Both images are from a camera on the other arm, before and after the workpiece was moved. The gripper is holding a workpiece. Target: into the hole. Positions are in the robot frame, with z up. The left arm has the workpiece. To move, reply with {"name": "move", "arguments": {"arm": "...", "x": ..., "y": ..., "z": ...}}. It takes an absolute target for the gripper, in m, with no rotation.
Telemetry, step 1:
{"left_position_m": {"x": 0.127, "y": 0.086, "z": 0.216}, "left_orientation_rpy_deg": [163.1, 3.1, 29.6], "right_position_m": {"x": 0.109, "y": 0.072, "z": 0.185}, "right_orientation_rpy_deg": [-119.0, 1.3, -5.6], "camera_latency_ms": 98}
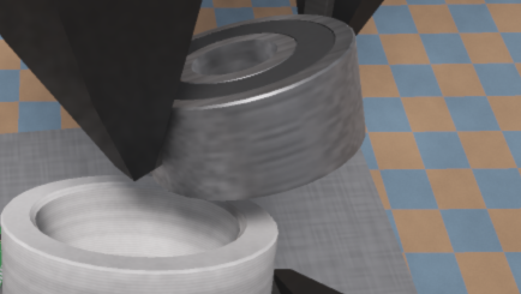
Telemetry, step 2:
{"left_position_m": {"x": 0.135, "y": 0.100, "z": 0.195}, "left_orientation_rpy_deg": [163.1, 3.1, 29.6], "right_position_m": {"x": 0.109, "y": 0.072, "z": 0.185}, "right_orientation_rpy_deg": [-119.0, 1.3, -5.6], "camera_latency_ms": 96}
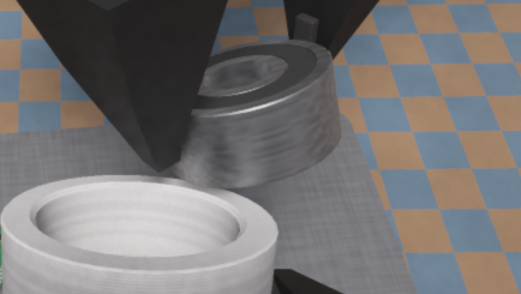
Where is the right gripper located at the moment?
{"x": 0.109, "y": 0.072, "z": 0.185}
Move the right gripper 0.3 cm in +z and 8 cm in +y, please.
{"name": "move", "arguments": {"arm": "right", "x": 0.109, "y": 0.152, "z": 0.188}}
